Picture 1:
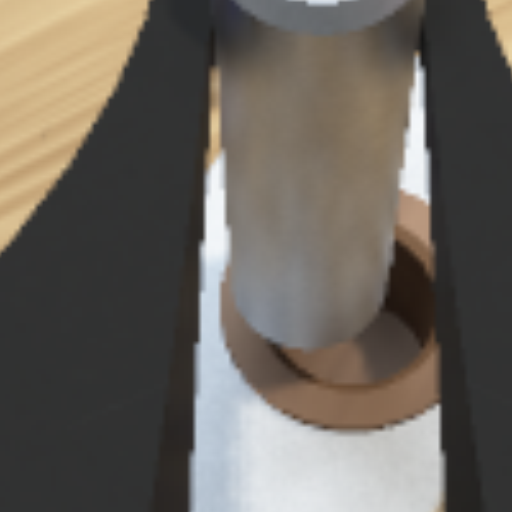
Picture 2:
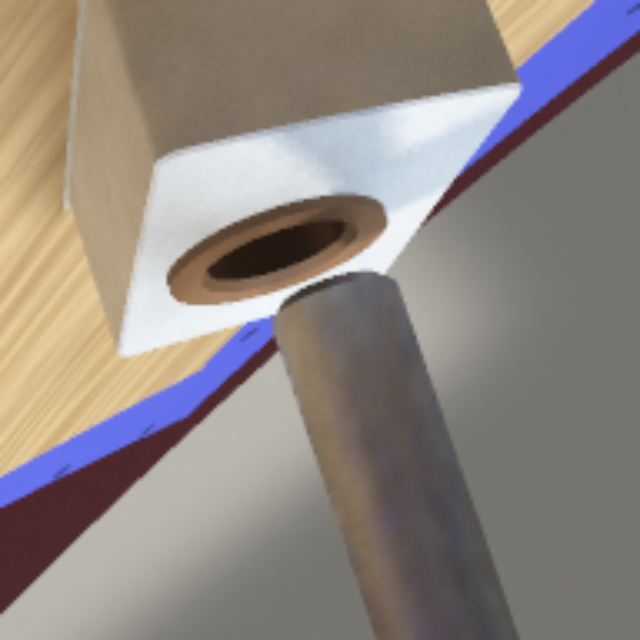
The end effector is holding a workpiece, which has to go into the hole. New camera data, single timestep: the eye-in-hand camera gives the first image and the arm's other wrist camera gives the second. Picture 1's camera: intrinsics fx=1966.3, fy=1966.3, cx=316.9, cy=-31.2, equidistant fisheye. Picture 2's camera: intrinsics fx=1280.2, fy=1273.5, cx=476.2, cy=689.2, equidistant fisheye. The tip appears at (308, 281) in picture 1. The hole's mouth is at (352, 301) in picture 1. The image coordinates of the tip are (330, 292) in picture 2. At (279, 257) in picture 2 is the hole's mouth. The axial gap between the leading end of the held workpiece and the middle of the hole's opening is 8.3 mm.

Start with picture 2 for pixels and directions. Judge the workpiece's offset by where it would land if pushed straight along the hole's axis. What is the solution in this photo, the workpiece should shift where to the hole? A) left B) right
A
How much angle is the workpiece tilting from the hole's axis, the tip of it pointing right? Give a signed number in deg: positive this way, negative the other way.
1
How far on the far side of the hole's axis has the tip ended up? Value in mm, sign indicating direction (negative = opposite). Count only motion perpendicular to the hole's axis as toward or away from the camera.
-2
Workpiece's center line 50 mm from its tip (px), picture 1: (314, 98)
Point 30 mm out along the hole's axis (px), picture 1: (356, 204)
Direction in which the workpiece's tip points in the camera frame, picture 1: [-0.02, 0.50, 0.86]
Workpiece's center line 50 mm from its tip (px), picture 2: (440, 617)
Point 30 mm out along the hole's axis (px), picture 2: (345, 444)
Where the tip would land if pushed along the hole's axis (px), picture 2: (312, 242)
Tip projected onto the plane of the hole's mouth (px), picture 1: (308, 305)
